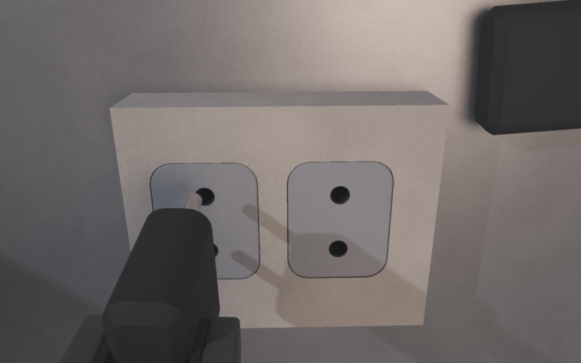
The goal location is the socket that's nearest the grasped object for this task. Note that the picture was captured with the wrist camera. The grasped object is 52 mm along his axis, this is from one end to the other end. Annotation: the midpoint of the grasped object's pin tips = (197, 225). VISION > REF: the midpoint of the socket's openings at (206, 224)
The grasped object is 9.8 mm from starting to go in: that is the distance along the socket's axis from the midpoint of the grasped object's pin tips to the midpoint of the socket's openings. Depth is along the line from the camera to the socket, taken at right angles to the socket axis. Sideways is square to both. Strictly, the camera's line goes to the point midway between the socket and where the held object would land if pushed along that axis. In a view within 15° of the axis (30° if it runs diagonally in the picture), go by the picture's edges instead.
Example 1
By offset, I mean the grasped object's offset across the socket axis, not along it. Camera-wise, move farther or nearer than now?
Farther
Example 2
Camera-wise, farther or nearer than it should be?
Nearer
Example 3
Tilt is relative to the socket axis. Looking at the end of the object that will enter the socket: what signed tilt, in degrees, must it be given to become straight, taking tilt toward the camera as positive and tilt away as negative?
-10.1°
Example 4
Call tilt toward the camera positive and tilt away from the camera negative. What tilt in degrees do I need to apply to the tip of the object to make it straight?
-10.1°
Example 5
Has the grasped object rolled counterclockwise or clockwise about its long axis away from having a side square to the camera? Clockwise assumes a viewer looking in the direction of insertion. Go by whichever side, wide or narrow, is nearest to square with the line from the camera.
counterclockwise
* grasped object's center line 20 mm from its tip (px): (184, 272)
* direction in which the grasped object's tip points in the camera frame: [0.01, -0.52, 0.85]
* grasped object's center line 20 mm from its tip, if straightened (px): (185, 261)
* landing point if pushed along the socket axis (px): (203, 211)
